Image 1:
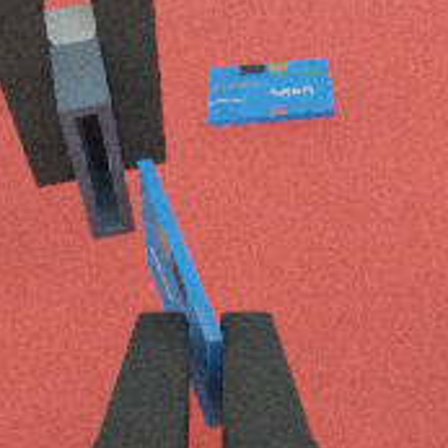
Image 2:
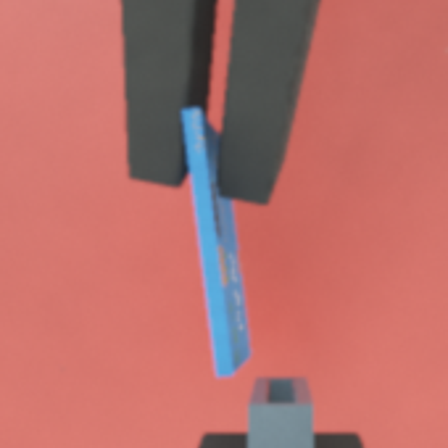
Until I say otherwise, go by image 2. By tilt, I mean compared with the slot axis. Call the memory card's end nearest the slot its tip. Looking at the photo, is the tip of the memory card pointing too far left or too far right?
It's pointing too far right.

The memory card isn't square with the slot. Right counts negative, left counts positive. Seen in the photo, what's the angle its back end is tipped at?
7°

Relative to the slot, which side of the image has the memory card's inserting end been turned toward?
Right

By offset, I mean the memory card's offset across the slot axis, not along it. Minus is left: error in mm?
-5.8 mm

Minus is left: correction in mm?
5.8 mm

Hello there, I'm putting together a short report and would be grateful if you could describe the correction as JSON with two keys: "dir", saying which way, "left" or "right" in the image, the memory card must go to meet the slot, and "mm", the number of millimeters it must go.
{"dir": "right", "mm": 5.8}

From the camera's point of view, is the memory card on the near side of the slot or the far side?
The far side.

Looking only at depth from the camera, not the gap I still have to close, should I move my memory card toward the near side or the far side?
Toward the near side.

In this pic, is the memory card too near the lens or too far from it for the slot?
Too far
